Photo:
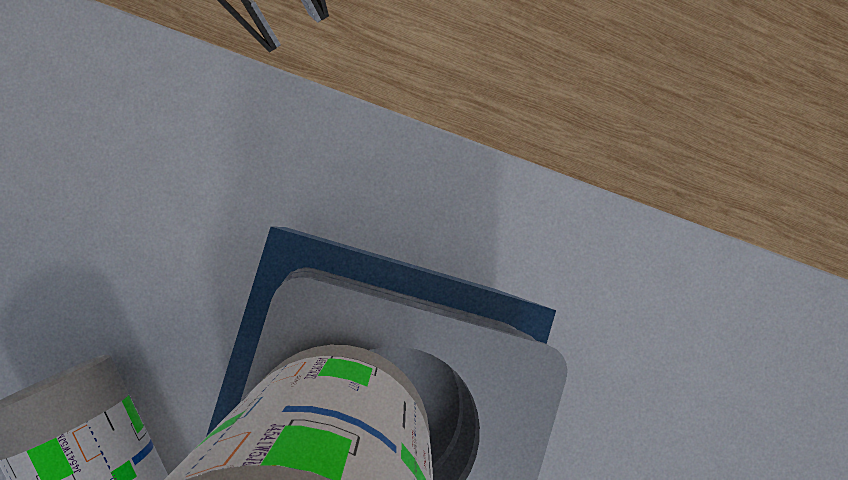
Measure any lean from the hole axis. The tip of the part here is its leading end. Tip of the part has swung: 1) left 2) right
2
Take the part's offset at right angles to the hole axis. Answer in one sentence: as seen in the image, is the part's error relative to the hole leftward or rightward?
Its error is leftward.
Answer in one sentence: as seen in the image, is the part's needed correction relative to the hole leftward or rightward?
Its needed correction is rightward.
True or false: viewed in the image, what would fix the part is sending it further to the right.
True
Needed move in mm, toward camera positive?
-8 mm
